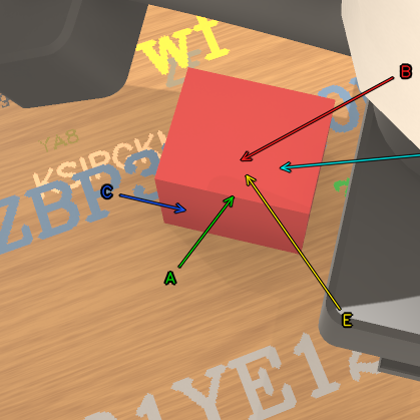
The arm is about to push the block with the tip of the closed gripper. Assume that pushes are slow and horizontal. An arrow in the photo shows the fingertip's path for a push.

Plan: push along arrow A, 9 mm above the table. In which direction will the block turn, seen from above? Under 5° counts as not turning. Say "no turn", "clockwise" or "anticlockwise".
no turn

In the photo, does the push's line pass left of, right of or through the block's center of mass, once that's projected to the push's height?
Through it

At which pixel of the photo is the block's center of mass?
[246, 163]

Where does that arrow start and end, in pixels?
From [179, 266] to [232, 197]
